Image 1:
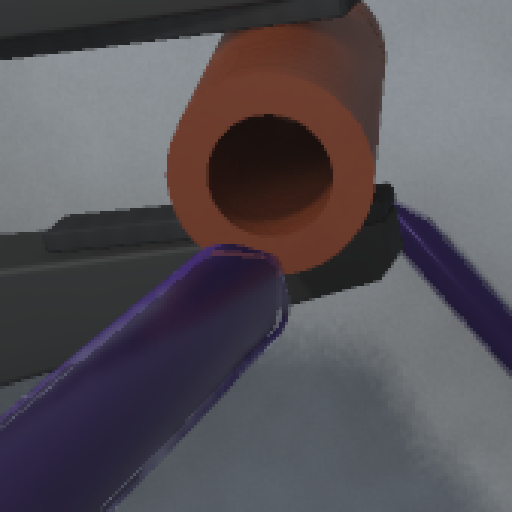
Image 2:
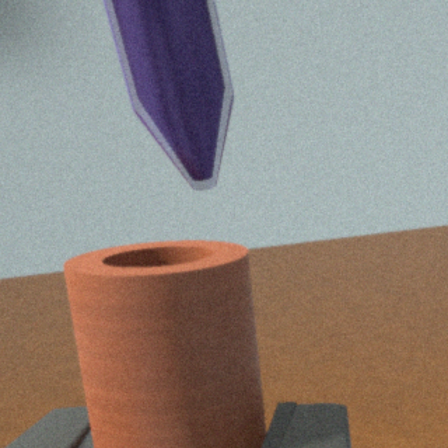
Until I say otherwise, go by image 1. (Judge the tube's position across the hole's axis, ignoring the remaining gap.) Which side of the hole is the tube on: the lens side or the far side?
the far side
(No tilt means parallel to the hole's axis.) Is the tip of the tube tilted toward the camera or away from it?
toward
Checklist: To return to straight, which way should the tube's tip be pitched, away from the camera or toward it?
The tip should be pitched 5° away from the camera.
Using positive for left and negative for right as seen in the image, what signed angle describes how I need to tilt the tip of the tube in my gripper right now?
14°
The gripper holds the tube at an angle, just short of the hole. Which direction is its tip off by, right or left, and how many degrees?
Right, 14 degrees
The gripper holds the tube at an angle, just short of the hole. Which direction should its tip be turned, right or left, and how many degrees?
Left, 14 degrees
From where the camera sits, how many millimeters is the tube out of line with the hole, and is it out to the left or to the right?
1.6 mm, to the right
